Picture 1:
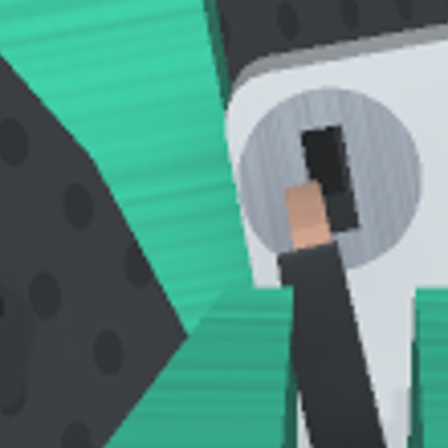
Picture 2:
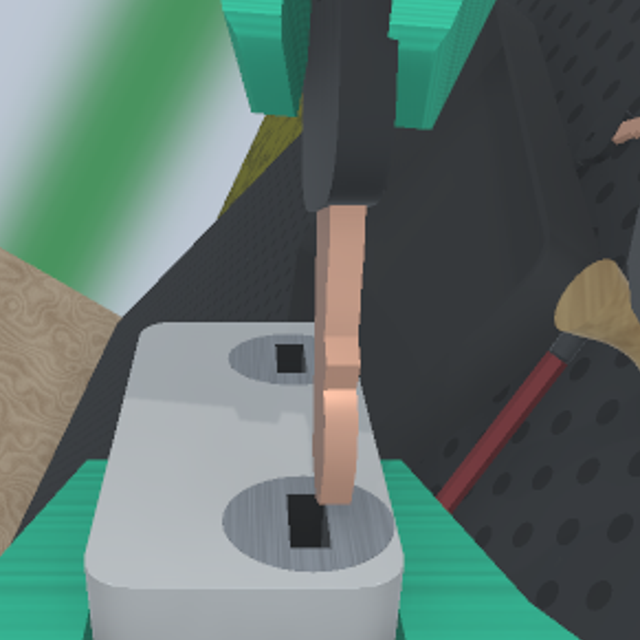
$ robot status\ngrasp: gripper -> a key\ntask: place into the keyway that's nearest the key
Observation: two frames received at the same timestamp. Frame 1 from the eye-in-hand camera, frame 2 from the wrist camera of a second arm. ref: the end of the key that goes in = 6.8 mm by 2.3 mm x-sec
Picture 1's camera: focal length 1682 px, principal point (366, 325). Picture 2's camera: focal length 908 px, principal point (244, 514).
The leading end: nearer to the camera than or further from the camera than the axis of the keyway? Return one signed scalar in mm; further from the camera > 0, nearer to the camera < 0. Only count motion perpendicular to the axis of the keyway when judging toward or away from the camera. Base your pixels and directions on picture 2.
1

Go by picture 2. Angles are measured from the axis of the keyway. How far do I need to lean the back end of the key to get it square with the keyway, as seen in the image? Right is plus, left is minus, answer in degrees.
2°

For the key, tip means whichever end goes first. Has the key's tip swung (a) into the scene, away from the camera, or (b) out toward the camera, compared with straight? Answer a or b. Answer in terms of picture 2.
b

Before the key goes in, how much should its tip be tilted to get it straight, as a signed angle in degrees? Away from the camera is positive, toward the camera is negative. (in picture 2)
+18°

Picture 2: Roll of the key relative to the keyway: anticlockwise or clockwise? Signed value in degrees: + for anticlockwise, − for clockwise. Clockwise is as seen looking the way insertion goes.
3

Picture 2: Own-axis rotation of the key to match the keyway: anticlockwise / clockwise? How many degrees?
3 degrees clockwise
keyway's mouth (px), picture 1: (330, 180)
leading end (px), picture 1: (306, 203)
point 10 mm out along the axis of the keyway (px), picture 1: (336, 199)
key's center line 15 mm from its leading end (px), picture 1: (326, 307)
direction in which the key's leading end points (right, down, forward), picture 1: [-0.11, -0.49, 0.87]
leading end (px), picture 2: (333, 500)
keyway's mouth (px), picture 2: (308, 520)
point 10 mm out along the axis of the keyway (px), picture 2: (313, 398)
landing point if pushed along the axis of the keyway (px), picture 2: (332, 512)
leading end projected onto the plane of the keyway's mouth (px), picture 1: (306, 201)

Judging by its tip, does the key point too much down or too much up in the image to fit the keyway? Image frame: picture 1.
up

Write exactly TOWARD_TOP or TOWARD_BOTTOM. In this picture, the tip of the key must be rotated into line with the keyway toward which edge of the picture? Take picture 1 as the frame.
TOWARD_BOTTOM
